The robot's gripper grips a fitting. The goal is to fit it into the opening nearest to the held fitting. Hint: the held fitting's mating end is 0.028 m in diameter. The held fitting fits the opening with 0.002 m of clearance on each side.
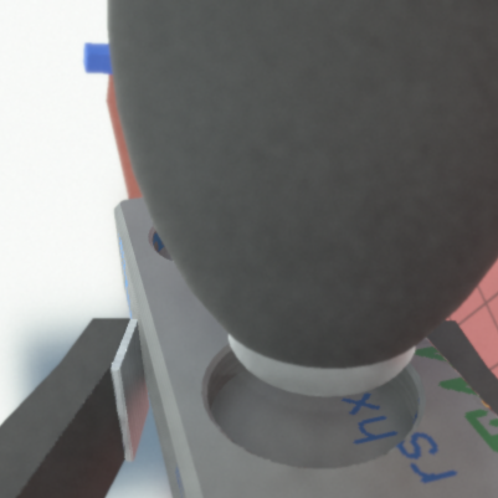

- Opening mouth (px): (312, 384)
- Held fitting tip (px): (320, 337)
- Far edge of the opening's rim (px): (316, 324)
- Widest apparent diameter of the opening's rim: 213 px
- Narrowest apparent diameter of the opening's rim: 139 px
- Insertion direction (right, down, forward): [-0.01, 0.85, 0.53]
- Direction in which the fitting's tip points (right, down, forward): [0.00, 0.84, 0.54]
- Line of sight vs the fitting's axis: 53.7 degrees
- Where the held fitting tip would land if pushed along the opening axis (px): (318, 369)
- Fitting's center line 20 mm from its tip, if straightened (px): (329, 215)
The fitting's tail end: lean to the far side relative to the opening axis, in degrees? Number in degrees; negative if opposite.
-0.7
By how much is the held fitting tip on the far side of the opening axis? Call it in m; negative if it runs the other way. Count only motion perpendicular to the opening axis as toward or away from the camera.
0.0038
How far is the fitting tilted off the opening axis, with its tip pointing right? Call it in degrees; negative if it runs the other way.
0.4
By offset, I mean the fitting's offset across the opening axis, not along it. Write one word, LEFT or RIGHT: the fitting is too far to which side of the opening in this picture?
RIGHT
